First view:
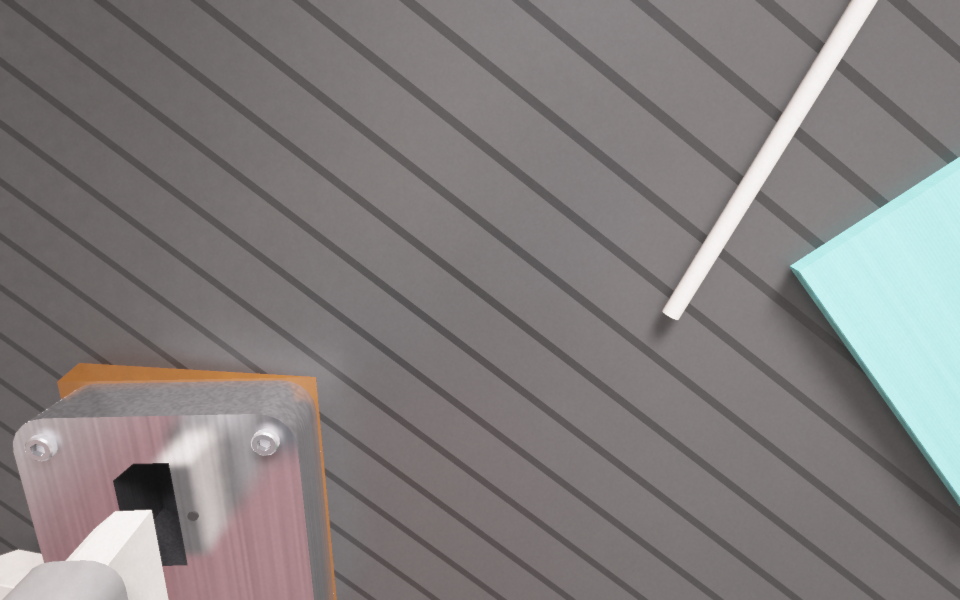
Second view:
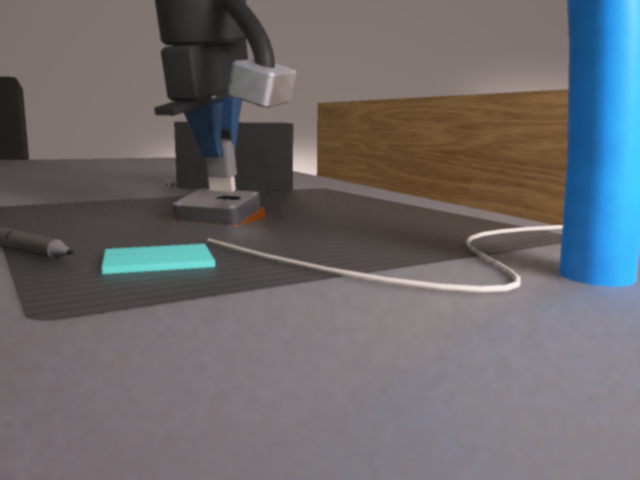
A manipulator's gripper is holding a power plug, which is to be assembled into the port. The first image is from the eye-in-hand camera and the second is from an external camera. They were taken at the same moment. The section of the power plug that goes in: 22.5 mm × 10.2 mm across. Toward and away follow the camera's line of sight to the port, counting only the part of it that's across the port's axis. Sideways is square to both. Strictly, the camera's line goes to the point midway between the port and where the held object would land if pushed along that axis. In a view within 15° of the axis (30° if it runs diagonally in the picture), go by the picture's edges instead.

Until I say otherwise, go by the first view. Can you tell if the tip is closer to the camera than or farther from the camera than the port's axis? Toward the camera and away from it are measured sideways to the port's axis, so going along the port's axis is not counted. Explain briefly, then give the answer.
The first view: tip at (132, 564), port at (149, 516)
The second view: tip at (223, 189), port at (229, 197)
Let g be the gap along the axis, d the offset away from the first view's camera, and s the offset to the right in the first view
s ≈ 2.9 mm
In the first view it looks 7.5 mm out along the axis: 0.71 g + 0.71 d - 0.01 s = 7.5
In the second view it looks 7.6 mm out along the axis: 0.96 g + 0.26 d - 0.09 s = 7.6
Solving: g = 7.3 mm, d = 3.3 mm
Answer: Farther

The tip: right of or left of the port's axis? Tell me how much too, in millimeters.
2.9 mm right

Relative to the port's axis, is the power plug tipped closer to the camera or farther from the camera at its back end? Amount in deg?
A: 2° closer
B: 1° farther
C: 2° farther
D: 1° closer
A
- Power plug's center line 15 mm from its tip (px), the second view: (221, 173)
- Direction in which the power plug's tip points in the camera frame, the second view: [0.05, 0.92, 0.39]
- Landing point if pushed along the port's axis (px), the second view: (224, 197)
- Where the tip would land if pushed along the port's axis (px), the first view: (154, 536)
